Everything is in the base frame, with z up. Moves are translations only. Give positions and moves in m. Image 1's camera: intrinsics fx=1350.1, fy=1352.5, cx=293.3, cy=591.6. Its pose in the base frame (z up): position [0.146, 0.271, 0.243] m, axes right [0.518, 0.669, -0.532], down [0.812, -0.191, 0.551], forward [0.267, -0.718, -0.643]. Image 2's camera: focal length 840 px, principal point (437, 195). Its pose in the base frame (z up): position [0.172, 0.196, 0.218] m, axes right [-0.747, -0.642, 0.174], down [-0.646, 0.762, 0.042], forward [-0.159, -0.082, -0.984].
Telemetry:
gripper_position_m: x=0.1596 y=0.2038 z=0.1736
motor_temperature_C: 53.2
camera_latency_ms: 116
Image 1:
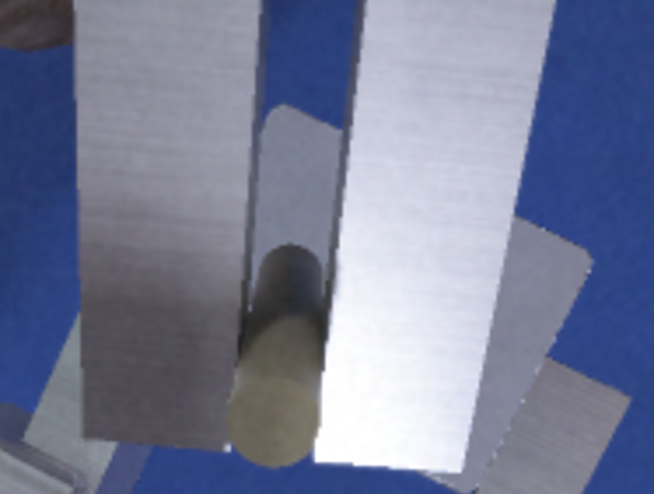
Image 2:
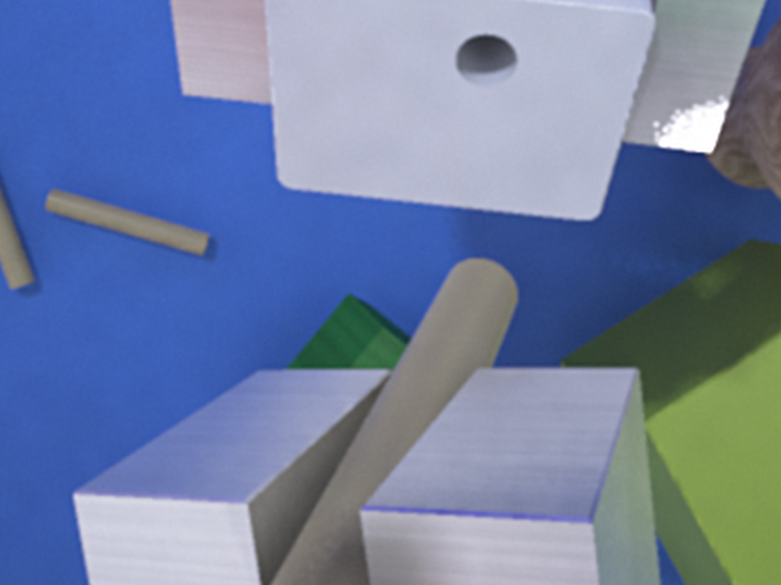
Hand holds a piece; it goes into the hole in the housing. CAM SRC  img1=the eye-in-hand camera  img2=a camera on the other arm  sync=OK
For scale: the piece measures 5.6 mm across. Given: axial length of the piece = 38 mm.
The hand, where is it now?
x=0.1596 y=0.2038 z=0.1736
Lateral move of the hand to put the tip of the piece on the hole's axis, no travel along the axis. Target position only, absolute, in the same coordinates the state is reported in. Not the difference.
x=0.1612 y=0.2032 z=0.1747
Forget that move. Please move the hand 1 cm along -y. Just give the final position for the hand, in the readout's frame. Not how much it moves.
x=0.1596 y=0.1938 z=0.1736
